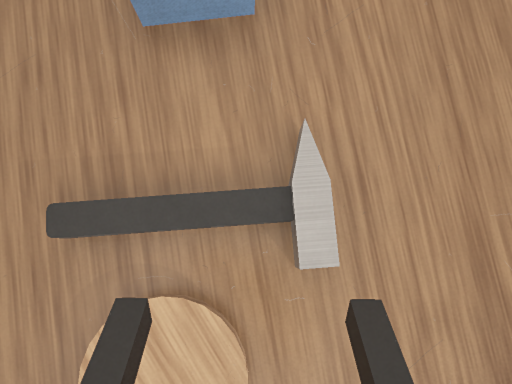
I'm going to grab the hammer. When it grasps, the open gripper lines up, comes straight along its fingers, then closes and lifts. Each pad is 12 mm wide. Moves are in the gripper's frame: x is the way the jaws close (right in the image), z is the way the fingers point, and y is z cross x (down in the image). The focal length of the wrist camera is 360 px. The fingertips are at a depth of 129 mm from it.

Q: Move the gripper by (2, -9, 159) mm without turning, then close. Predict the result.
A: A finger hits the hammer on the way in.

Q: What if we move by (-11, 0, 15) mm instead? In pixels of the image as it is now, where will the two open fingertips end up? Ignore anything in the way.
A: (133, 275) and (311, 276)

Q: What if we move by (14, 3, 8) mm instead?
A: (193, 294) and (375, 295)

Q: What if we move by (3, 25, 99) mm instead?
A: (199, 207) and (310, 208)

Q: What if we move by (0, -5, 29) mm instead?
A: (166, 241) and (333, 242)
